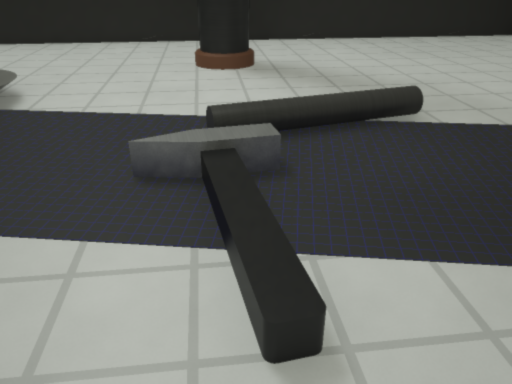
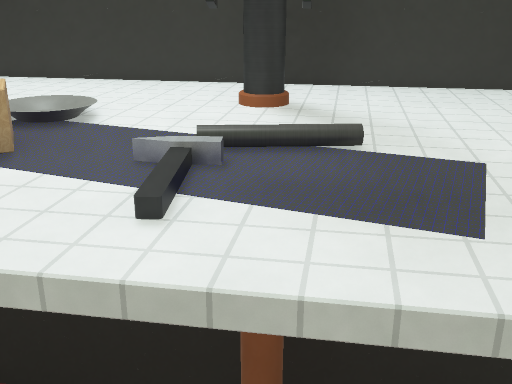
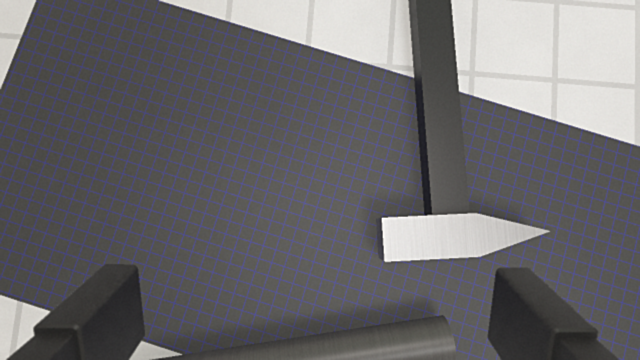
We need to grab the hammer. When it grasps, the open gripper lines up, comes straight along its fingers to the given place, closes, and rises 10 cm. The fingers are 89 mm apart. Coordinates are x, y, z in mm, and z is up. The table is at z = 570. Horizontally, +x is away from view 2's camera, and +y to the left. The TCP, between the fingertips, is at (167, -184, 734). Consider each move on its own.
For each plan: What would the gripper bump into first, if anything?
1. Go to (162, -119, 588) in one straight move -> The hammer
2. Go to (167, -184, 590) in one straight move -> The hammer
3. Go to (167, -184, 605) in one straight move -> Nothing
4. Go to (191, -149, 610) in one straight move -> Nothing
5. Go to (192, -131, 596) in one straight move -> Nothing
